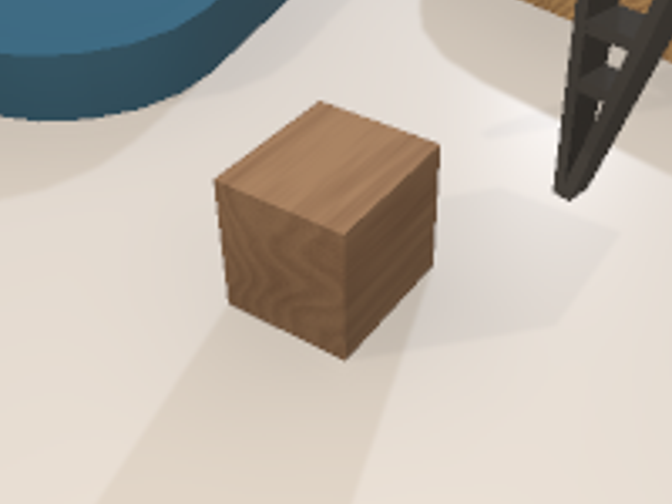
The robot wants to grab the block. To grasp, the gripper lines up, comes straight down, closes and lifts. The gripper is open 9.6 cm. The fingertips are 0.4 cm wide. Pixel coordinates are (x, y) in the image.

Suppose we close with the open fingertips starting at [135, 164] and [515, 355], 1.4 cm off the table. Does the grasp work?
Yes
